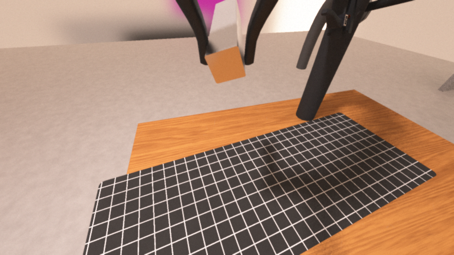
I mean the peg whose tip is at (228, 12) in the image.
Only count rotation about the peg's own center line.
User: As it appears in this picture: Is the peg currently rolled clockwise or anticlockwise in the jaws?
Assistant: Anticlockwise
